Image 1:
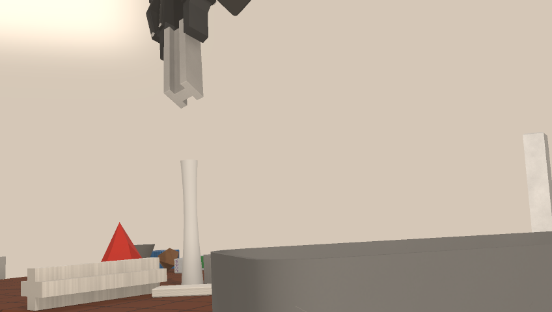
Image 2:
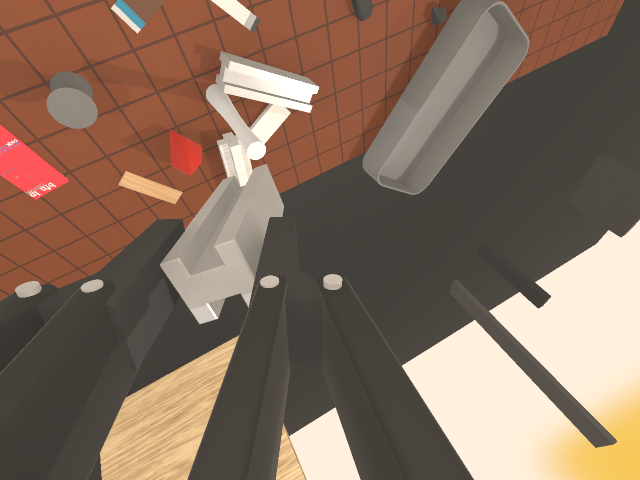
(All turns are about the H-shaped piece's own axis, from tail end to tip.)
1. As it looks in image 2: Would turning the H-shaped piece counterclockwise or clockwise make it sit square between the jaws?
Clockwise
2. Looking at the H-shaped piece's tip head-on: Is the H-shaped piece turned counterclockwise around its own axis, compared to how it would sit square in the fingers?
No
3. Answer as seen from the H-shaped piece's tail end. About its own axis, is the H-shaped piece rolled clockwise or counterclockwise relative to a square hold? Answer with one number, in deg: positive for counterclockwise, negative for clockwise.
19
